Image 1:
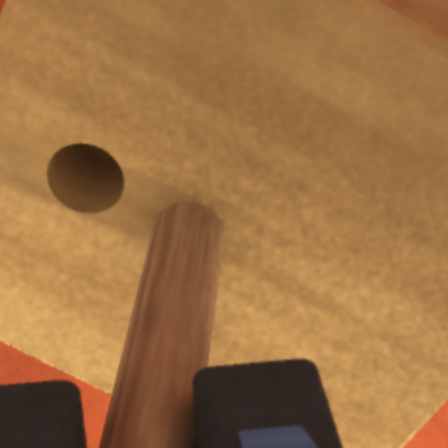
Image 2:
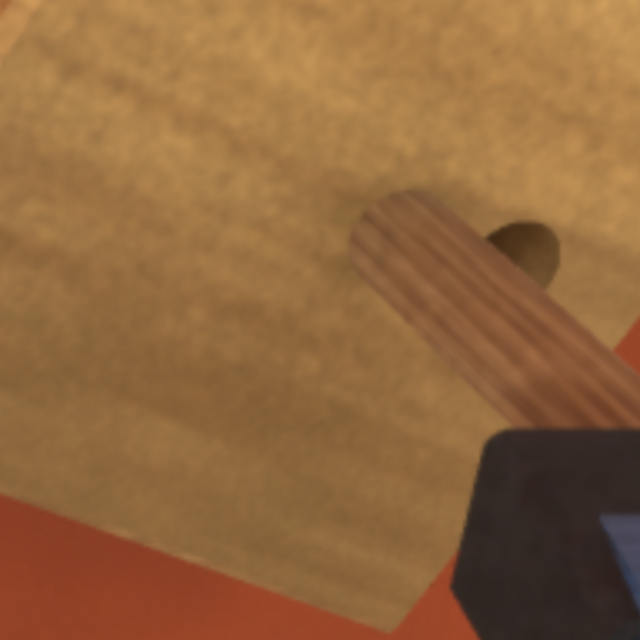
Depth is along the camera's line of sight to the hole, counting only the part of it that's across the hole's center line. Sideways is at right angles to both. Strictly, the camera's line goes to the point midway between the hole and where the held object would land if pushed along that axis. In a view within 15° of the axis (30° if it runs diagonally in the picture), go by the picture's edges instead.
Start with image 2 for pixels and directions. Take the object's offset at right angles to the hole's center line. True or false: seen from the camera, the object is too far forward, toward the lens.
True
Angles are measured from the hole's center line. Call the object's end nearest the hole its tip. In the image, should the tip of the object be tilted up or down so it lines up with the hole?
down
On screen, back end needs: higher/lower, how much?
Higher, 2°
